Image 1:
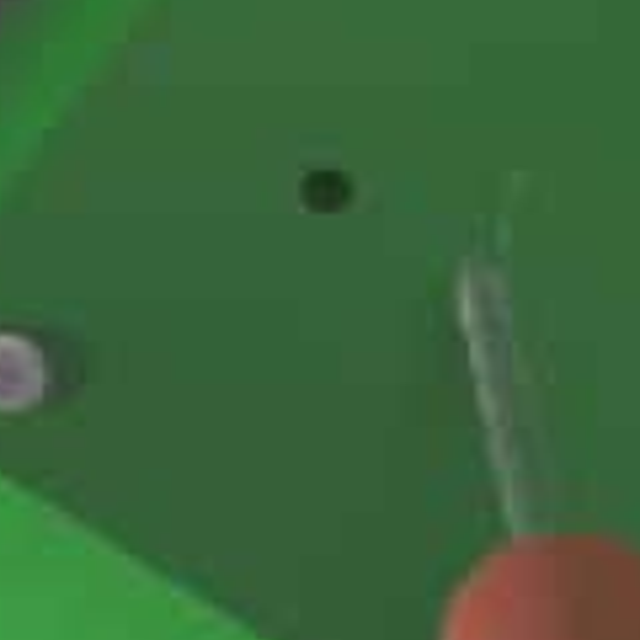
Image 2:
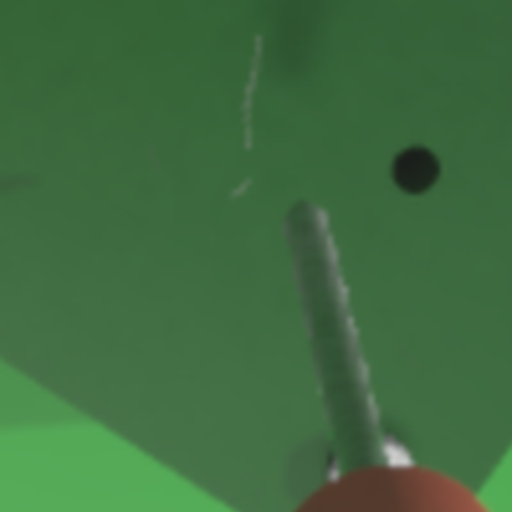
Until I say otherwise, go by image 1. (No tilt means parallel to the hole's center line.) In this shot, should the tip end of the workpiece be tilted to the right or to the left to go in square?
It should be tilted to the right.
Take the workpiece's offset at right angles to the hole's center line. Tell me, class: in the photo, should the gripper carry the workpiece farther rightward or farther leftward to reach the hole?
It should carry it farther leftward.
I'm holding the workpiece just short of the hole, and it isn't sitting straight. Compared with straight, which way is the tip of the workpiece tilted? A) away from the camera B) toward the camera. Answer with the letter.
A
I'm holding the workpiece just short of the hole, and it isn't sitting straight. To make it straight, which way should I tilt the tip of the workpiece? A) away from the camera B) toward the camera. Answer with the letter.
B
